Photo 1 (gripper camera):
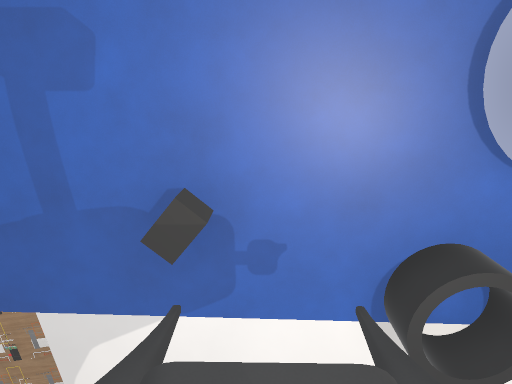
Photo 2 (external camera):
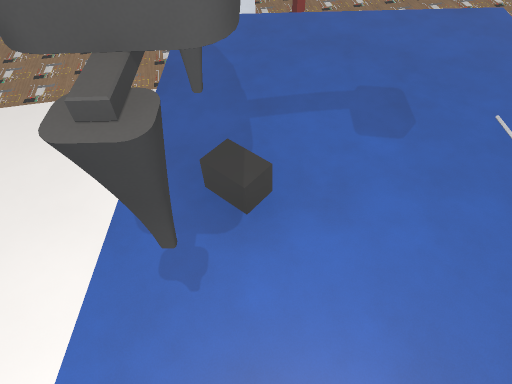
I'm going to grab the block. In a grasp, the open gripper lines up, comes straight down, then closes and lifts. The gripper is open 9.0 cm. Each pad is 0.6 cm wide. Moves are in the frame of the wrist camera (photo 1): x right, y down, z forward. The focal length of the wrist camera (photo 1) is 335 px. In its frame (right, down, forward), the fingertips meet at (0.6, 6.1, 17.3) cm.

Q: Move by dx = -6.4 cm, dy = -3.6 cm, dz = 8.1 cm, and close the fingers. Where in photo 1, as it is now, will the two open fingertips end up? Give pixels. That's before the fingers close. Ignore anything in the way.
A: (120, 224) and (238, 224)

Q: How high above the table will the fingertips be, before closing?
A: 1.6 cm

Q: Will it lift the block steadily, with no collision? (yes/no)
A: yes
